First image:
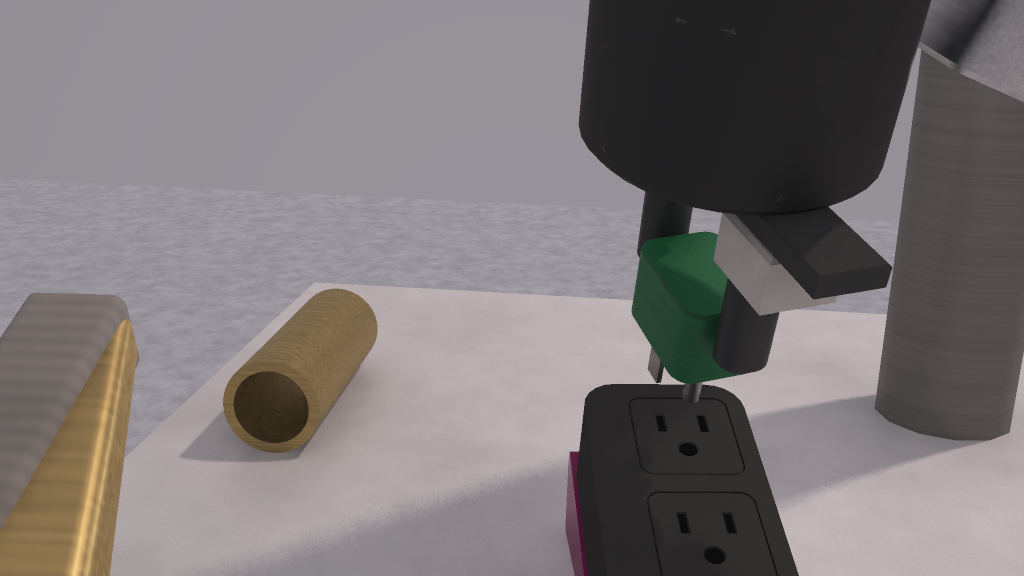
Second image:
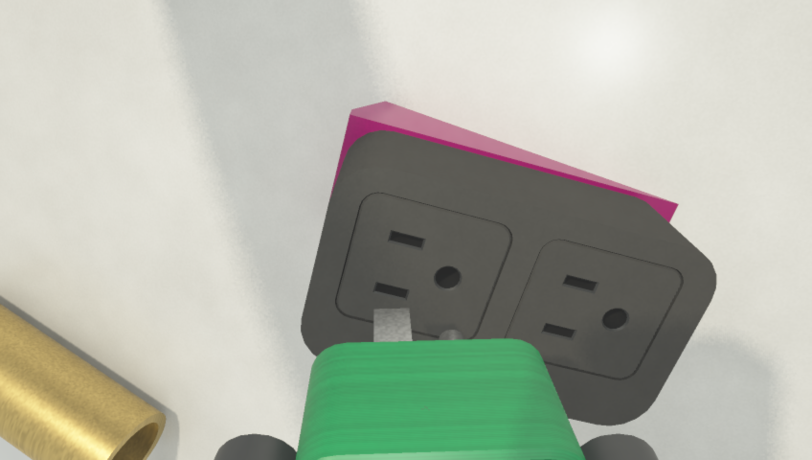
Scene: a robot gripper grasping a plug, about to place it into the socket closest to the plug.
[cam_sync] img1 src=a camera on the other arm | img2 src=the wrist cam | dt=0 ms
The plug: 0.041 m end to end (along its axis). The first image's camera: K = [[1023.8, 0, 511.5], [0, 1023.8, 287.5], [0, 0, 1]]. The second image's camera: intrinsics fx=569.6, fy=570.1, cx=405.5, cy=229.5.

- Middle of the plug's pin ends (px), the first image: (681, 384)
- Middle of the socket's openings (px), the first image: (684, 434)
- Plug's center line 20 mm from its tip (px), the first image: (692, 331)
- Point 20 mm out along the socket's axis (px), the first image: (694, 383)
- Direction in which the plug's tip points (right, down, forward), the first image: [-0.05, 0.79, 0.62]
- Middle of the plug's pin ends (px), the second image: (419, 339)
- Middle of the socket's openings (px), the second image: (421, 272)
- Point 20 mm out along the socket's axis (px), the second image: (424, 322)
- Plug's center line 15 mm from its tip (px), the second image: (425, 393)
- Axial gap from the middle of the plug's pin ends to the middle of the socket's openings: 20 mm
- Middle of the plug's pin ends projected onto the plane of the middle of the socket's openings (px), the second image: (417, 287)
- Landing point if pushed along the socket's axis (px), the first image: (672, 434)

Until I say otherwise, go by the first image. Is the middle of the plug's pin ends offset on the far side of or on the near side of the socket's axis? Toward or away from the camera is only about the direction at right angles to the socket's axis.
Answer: Near side

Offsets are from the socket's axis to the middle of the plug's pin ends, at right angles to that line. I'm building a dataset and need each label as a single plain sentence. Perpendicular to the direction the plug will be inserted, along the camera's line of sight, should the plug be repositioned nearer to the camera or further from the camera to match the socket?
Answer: It should be repositioned further from the camera.

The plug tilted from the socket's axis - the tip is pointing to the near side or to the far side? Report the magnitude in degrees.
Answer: 2 degrees to the far side

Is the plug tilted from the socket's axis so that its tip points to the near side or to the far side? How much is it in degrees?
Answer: 2 degrees to the far side

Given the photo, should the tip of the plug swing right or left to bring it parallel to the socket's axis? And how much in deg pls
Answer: 1 degree right

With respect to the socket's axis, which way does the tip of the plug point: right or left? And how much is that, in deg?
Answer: 1 degree left

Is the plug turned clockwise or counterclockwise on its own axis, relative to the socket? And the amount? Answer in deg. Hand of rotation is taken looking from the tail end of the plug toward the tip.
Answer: 15 degrees counterclockwise

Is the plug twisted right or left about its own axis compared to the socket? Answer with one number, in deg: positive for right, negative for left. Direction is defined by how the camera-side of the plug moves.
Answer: 15

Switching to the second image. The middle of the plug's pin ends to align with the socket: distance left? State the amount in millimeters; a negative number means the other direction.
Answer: -1

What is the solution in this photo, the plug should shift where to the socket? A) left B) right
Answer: B
